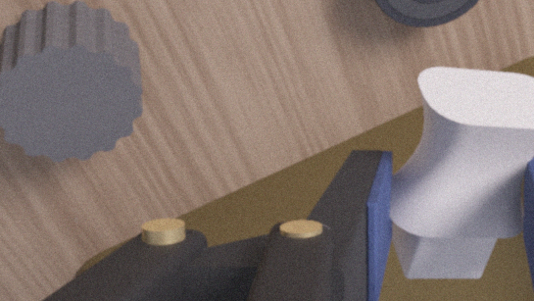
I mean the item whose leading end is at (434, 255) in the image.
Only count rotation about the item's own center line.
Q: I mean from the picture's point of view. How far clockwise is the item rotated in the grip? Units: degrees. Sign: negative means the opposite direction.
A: -19
